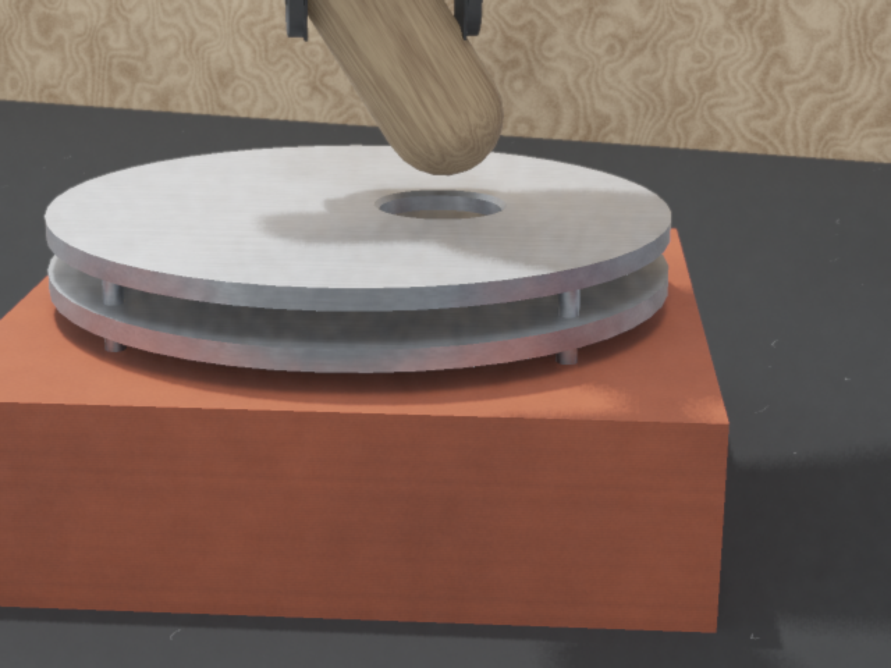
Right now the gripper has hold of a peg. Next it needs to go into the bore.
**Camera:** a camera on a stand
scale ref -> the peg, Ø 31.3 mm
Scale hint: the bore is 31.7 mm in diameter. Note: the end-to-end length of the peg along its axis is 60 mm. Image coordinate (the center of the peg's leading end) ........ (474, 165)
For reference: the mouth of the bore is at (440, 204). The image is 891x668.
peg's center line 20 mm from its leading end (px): (433, 99)
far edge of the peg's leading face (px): (474, 162)
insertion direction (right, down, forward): [-0.01, 0.96, 0.29]
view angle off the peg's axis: 81°
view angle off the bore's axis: 77°
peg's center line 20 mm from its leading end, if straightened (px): (475, 88)
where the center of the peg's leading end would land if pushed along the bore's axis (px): (474, 199)

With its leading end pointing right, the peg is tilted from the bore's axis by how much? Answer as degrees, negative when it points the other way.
33

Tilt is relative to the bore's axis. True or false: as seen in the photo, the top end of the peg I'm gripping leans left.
True

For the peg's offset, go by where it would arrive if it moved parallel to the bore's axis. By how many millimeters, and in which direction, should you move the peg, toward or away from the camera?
5 mm toward the camera
